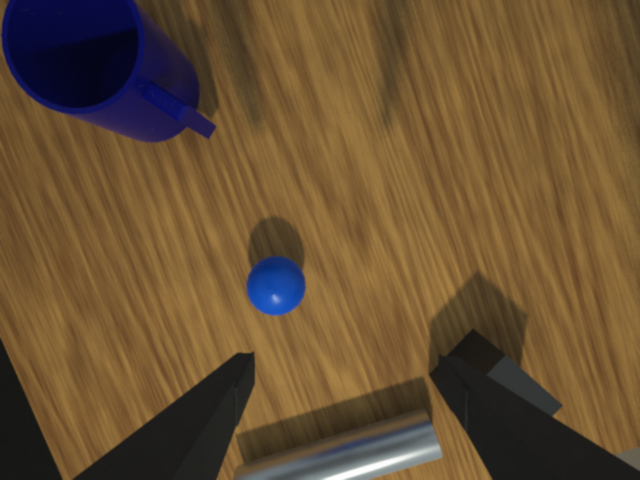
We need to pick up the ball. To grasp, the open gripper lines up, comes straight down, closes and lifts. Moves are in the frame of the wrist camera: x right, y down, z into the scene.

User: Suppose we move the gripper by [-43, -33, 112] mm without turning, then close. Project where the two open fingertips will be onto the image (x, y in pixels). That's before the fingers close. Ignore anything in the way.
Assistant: [225, 273] and [333, 274]

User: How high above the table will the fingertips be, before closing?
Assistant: 28 mm

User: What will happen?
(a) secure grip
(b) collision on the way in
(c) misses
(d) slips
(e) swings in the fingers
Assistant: a

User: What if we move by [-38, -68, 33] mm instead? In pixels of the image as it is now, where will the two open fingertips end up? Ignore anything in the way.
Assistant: [197, 224] and [349, 226]

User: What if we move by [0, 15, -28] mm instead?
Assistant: [241, 433] and [462, 437]

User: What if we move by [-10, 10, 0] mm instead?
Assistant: [233, 390] and [415, 393]

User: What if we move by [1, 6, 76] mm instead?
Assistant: [276, 336] and [401, 338]
